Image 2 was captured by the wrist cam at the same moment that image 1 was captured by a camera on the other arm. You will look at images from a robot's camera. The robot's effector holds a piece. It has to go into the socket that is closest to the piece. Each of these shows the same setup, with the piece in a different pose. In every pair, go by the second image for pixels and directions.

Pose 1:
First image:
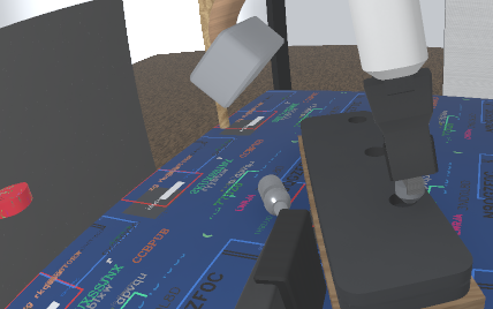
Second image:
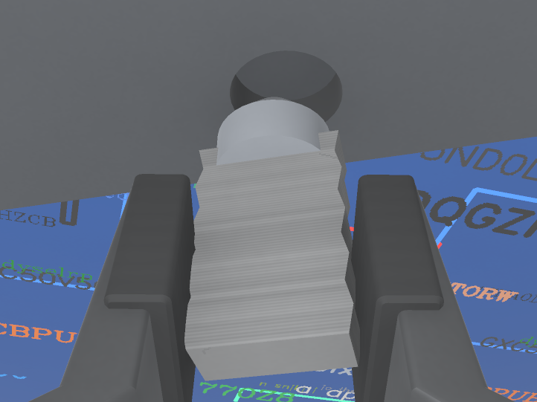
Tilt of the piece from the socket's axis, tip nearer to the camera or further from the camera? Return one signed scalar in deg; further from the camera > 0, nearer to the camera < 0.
0
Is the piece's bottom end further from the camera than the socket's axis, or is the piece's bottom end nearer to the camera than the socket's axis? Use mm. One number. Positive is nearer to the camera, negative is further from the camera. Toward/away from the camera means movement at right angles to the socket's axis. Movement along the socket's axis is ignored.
-4
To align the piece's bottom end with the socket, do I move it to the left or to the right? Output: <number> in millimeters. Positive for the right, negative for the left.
2
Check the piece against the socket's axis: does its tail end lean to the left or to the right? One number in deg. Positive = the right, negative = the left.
0
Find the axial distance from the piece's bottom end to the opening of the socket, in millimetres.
0 mm

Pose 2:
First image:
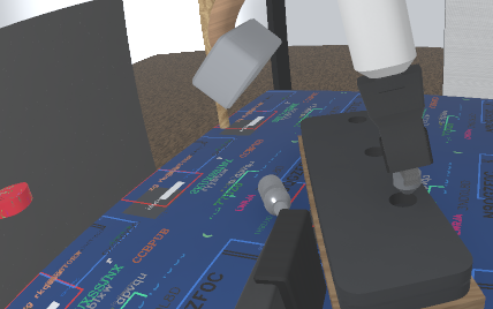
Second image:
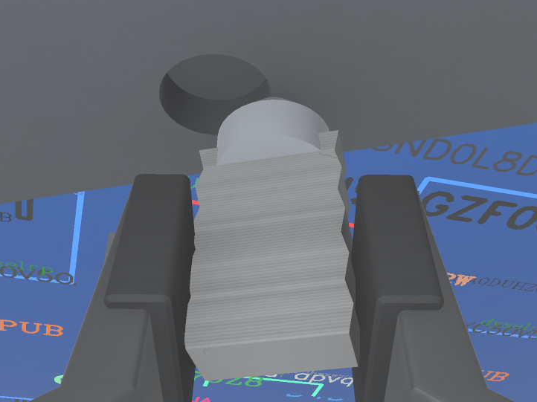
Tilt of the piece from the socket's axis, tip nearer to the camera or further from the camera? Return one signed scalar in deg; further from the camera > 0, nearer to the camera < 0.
2
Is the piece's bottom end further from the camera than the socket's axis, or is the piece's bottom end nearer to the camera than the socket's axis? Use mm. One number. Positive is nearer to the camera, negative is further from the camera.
-3
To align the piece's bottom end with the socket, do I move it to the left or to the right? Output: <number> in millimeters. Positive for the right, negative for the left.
-9
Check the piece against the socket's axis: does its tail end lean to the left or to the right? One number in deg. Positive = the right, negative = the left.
-1
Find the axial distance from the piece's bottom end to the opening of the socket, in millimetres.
0 mm

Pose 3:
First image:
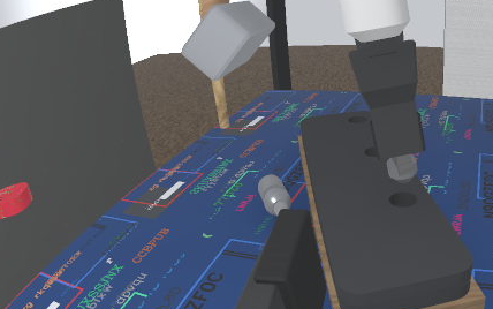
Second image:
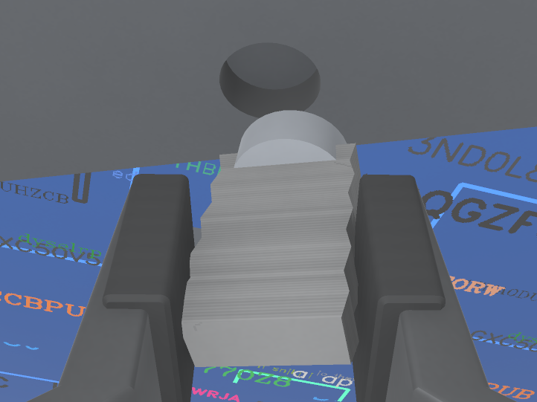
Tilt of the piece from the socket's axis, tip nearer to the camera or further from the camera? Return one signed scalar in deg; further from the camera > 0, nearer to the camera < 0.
9
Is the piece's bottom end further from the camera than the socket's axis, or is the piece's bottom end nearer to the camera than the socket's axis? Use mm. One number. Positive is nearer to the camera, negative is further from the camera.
-1
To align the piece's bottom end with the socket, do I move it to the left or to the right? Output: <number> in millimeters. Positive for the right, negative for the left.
-5
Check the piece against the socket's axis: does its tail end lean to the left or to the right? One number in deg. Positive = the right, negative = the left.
-4
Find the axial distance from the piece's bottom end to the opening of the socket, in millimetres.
10 mm

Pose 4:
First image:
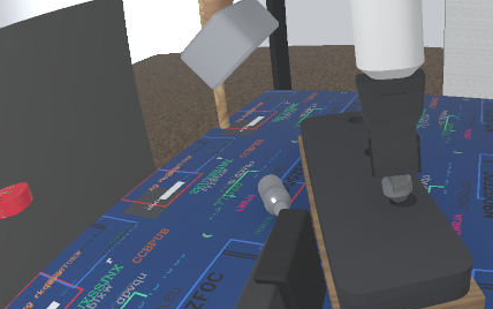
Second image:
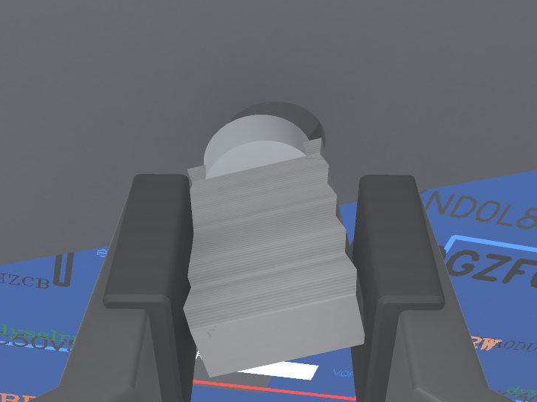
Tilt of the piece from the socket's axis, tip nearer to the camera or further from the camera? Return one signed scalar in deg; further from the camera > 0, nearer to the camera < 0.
7
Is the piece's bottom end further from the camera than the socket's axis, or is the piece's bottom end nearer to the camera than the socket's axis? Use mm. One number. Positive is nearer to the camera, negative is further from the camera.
2
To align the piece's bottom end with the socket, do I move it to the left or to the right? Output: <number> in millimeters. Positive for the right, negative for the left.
3
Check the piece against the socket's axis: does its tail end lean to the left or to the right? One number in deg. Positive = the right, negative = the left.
3
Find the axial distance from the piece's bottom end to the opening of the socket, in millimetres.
2 mm

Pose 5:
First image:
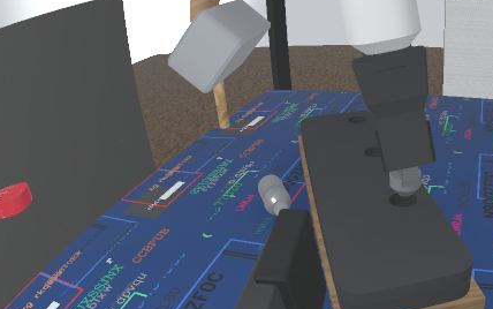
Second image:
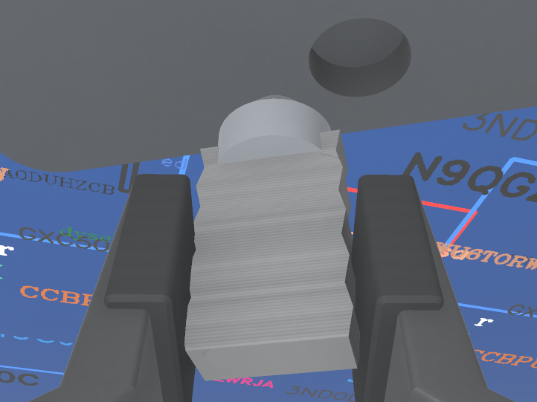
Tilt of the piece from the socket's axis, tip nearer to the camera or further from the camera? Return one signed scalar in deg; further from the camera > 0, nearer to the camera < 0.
-1
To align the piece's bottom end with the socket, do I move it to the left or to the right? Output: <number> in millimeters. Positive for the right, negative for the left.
13
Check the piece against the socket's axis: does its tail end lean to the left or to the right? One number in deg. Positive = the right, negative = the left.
0
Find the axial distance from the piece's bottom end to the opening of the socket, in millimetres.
12 mm
